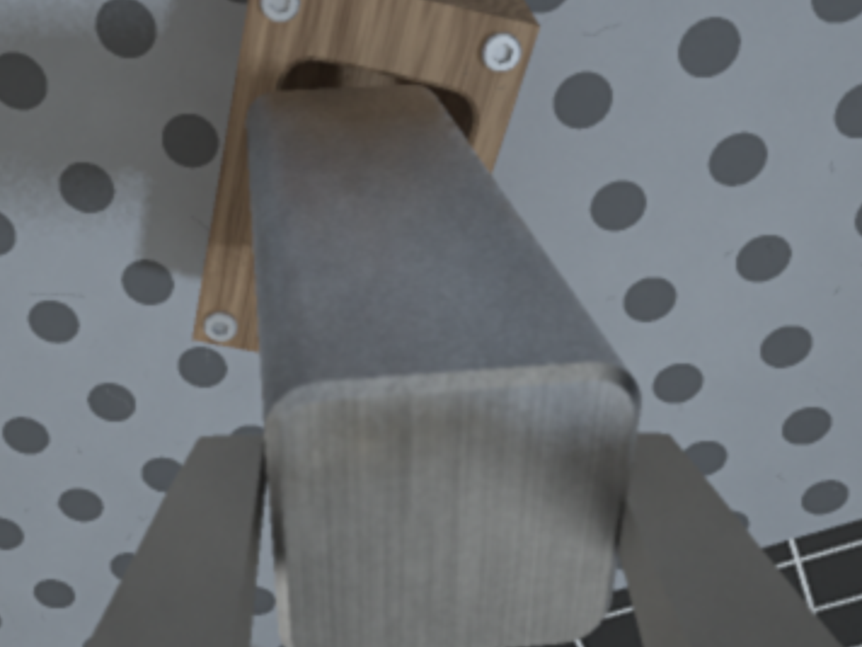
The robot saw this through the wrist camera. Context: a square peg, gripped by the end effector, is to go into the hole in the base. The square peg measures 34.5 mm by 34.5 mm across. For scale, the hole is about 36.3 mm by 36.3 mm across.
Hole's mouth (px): (362, 168)
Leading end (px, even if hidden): (344, 179)
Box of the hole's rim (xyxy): [253, 54, 482, 268]
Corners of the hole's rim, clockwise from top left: (287, 54), (482, 98), (429, 268), (253, 232)
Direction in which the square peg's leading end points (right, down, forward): [-0.10, -0.48, 0.87]
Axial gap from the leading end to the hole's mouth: 7 mm
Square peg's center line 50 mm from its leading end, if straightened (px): (341, 323)
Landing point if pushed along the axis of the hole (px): (344, 164)
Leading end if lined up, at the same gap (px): (363, 184)

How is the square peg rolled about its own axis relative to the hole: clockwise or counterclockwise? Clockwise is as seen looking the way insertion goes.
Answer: Counterclockwise

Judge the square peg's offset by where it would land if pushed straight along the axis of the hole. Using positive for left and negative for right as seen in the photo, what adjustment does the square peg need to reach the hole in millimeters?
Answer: -3 mm

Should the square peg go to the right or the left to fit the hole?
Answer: It should go to the right.

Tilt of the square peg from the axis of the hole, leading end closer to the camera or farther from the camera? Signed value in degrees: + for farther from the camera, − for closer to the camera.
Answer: 4

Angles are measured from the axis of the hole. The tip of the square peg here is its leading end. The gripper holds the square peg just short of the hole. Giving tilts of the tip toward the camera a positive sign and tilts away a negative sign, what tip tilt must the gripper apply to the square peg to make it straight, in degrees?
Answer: +4°

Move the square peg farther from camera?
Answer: Yes

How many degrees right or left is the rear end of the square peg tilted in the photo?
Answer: 7° right.

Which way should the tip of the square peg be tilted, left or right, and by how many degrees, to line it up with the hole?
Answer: Right, 7 degrees
